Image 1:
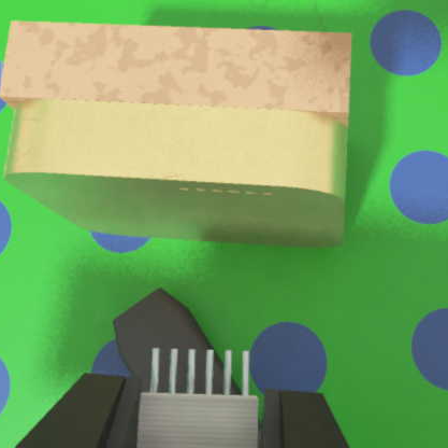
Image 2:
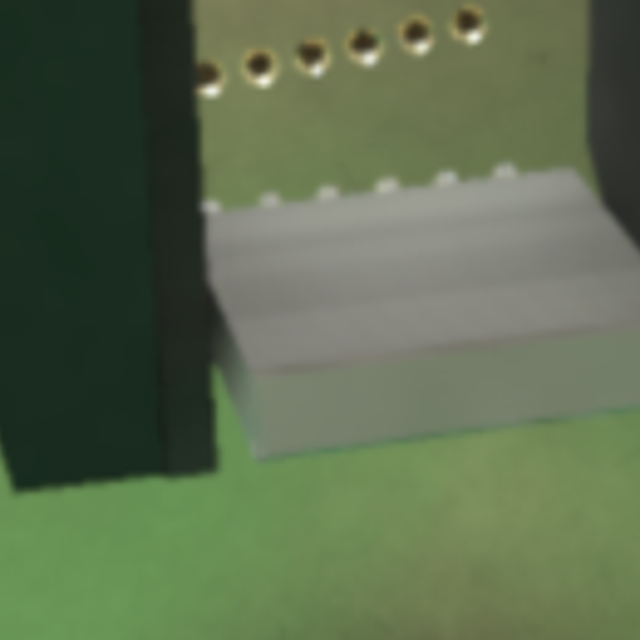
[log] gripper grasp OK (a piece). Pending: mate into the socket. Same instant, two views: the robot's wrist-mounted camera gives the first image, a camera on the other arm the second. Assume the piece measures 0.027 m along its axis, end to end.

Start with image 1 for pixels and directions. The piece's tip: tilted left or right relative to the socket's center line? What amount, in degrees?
3.0° left
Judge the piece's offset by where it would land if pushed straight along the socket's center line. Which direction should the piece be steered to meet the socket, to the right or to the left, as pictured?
It should be steered to the right.
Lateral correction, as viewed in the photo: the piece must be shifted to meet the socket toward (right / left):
Right
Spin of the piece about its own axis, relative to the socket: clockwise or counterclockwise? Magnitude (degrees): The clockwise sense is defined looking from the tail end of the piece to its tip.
5.9° clockwise
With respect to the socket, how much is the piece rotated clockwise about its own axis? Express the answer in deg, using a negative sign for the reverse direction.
5.9
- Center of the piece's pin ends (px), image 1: (201, 349)
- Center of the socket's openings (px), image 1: (224, 191)
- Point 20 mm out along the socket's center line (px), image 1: (213, 330)
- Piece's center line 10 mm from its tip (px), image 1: (198, 425)
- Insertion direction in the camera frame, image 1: [0.08, -0.94, 0.33]
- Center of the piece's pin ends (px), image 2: (358, 193)
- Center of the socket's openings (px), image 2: (338, 50)
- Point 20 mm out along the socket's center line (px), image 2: (385, 167)
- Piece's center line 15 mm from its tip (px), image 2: (418, 293)
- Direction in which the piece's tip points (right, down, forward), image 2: [-0.24, -0.18, 0.95]
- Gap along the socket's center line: 0.0227 m
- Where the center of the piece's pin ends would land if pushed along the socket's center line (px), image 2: (308, 57)
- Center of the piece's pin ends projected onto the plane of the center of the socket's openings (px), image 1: (215, 190)
